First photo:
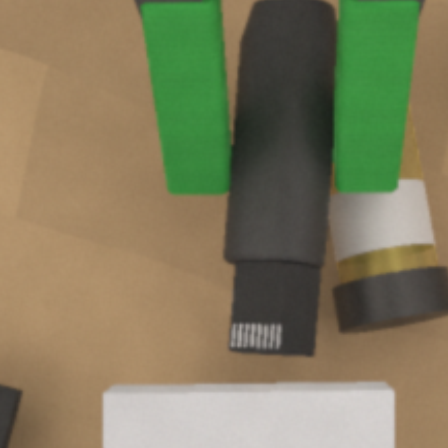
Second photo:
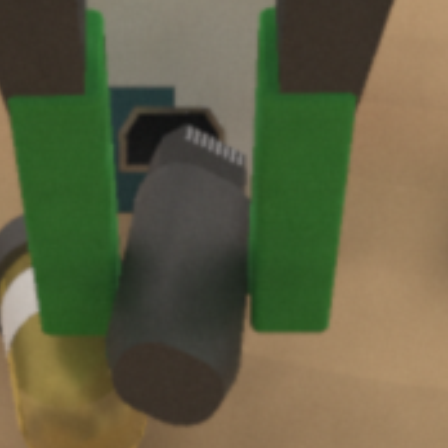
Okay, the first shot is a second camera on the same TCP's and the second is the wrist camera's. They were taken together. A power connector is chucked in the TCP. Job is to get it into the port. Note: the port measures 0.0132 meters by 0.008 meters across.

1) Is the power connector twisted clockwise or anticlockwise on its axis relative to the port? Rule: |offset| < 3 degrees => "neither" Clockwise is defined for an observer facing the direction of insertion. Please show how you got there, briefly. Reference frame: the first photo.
Across its tip, its midline runs from (230, 351) to (303, 354)
Matched to the port, that would run from (224, 349) to (308, 356)
So it's rolled about 27° clockwise
=> Clockwise
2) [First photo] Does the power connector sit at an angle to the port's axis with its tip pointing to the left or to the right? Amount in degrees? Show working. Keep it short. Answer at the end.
Tip at (266, 353)
50 mm back along its center line: (291, 33)
If it were straight, that would be at (262, 32)
The difference has a component of 29.2 px to the right
At about 6.42 px/mm, that's 29.2 / 6.42 = 4.5 mm
Its tail end leans asin(4.5 / 50) = 5° that way, so its tip points to the left
=> 5 degrees left
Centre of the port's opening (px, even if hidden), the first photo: (295, 395)
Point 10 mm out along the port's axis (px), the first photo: (294, 330)
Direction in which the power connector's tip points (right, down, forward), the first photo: [-0.08, 1.00, -0.02]
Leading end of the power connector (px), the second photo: (203, 161)
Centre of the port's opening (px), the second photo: (172, 139)
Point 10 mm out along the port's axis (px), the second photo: (172, 173)
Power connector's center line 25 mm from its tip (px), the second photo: (188, 254)
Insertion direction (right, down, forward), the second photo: [-0.02, -0.68, 0.74]
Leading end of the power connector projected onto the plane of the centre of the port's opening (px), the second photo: (202, 138)
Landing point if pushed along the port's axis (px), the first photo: (267, 395)
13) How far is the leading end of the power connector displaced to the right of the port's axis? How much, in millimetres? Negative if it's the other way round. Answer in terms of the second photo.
4.3
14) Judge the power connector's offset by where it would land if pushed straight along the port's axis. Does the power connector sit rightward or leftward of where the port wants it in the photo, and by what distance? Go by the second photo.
Rightward, 4.3 mm
